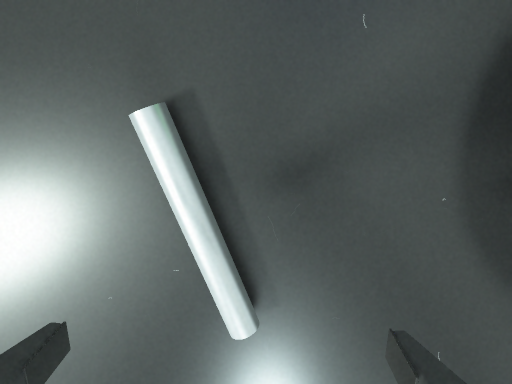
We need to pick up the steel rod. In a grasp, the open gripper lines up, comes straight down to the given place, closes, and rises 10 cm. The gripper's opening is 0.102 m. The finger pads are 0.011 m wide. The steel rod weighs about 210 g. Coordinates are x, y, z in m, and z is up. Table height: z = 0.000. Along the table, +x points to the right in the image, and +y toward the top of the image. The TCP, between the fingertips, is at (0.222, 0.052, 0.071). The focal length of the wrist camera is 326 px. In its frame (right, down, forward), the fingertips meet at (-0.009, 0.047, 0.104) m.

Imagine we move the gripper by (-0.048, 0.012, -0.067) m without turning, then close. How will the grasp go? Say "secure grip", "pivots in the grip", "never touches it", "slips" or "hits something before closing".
secure grip

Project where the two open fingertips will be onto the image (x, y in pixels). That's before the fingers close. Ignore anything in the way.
(46, 223) and (245, 227)

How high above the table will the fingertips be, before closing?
0.004 m
